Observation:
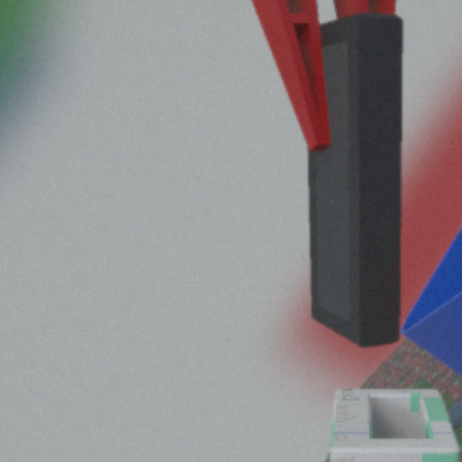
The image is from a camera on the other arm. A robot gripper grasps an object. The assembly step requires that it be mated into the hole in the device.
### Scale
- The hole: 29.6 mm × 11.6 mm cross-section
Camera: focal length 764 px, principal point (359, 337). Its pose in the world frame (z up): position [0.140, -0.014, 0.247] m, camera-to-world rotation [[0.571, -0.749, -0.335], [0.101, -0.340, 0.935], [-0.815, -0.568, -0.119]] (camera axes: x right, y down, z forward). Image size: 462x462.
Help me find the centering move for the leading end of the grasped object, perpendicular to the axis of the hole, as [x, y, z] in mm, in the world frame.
[7.8, -11.8, -8.2]
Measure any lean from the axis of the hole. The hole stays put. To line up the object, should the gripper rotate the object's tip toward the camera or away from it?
Rotate the tip 3° toward the camera.
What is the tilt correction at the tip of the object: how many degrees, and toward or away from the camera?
3° toward the camera
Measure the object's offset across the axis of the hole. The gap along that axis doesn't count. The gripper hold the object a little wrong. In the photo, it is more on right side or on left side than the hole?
Left side
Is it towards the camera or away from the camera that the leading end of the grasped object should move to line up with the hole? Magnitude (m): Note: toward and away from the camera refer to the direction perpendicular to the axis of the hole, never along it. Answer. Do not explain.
0.0128 m towards
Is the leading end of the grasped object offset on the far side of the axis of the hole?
Yes
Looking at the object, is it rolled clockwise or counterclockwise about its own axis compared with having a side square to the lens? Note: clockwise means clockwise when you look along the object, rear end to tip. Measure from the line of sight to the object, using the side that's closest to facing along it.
Counterclockwise
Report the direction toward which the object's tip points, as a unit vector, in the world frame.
[-0.81, -0.07, -0.58]
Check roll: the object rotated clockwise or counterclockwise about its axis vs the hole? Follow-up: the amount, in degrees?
25° counterclockwise
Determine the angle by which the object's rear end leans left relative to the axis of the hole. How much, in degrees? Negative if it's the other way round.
0
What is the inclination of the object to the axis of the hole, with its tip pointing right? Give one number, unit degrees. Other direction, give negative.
0
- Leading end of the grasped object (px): (353, 332)
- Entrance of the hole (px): (398, 414)
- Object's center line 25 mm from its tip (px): (352, 224)
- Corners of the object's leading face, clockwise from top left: (317, 321), (345, 318), (393, 343), (362, 348)
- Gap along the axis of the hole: 0.0157 m
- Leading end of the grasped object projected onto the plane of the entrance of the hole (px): (353, 396)
